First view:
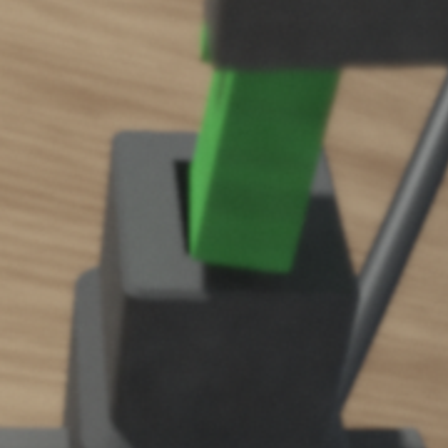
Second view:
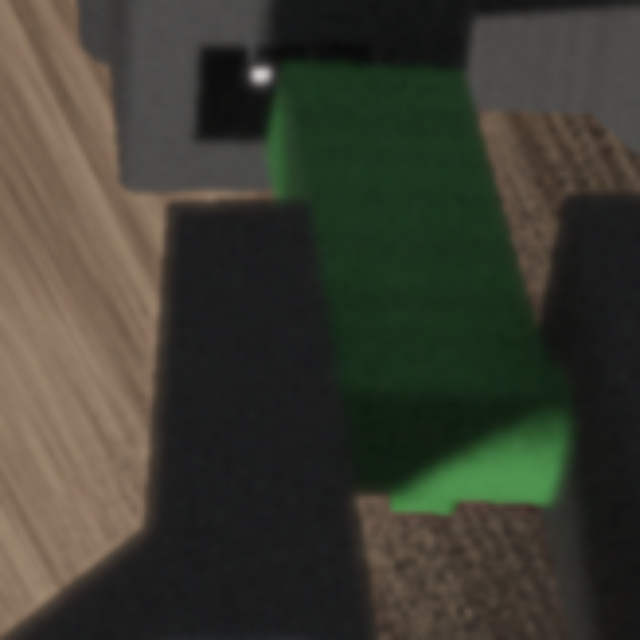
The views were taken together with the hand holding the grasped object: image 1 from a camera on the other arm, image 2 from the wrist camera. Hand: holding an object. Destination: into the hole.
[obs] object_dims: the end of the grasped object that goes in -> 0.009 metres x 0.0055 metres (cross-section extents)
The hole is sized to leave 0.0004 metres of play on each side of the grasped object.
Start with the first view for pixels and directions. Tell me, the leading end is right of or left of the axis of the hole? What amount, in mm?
Right, 0.6 mm
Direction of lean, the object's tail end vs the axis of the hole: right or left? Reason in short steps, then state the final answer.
Leading end at (237, 223)
10 mm back along its center line: (272, 76)
If it were straight, that would be at (262, 76)
The difference has a component of 10.2 px right
At about 18.55 px/mm, that's 10.2 / 18.55 = 0.5 mm
Its tail end leans asin(0.5 / 10) = 3° that way, so its leading end points left
Answer: Right
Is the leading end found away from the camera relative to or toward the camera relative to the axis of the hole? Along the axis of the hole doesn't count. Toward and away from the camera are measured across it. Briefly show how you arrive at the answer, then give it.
The first view: leading end at (237, 223), hole at (230, 206)
The second view: leading end at (363, 108), hole at (294, 93)
Let g be the gap along the axis, d the offset away from the first view's camera, and s the offset to the right in the first view
s ≈ 0.6 mm
In the first view it looks -0.9 mm out along the axis: 0.82 g + 0.58 d = -0.9
In the second view it looks 3.2 mm across the axis (right is positive): -0.93 d + 0.38 s = 3.2
Solving: g = 1.2 mm, d = -3.2 mm
Answer: Toward
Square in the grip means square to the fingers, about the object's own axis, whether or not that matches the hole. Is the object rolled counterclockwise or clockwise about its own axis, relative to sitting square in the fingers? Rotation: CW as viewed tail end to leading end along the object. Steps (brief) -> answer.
Across its leading end, its midline runs from (190, 217) to (284, 229)
Square in the fingers, that would run from (191, 219) to (284, 226)
So it's rolled about 5° clockwise
Answer: Clockwise
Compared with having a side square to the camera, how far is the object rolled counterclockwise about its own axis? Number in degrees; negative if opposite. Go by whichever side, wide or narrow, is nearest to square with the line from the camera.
9
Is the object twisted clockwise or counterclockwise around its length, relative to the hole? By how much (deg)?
Clockwise, 5°
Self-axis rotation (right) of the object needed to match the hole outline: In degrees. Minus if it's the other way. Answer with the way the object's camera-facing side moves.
5
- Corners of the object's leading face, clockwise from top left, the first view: (190, 174), (281, 185), (287, 275), (190, 263)
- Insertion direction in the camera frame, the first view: [0.00, 0.75, 0.67]
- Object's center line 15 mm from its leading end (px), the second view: (408, 306)
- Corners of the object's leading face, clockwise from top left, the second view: (281, 58), (463, 67), (444, 156), (266, 147)
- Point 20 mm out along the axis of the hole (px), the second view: (344, 380)
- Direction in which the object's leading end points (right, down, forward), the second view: [0.00, -0.58, 0.81]
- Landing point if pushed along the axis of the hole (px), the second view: (360, 92)
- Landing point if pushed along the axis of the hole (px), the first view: (234, 239)
